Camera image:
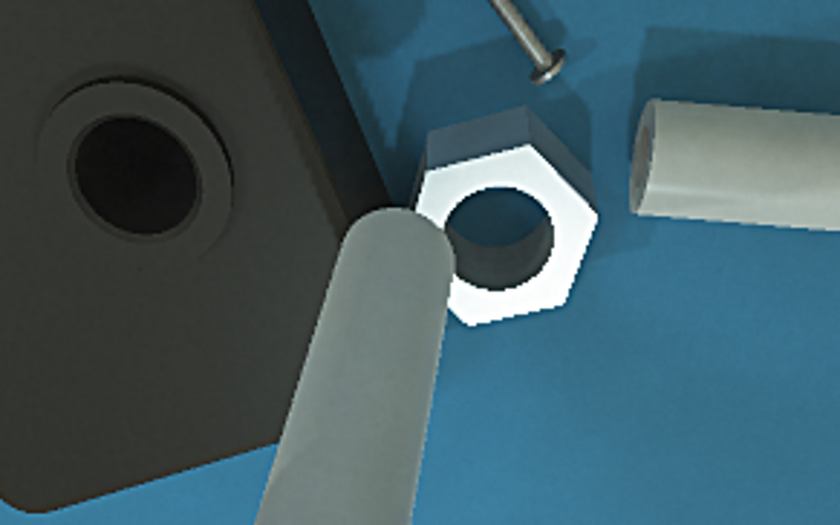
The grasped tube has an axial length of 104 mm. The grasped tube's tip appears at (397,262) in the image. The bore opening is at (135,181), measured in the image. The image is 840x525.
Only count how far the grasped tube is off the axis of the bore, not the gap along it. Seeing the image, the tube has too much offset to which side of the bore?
The right

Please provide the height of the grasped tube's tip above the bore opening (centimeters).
0.20 cm

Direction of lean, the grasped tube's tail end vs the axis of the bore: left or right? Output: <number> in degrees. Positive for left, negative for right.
5

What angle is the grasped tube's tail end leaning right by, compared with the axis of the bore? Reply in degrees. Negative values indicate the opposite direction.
-5

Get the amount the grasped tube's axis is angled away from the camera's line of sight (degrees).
29°

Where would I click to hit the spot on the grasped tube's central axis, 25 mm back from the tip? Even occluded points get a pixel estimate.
(377,343)

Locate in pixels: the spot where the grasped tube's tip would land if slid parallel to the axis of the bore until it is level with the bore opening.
(397,256)
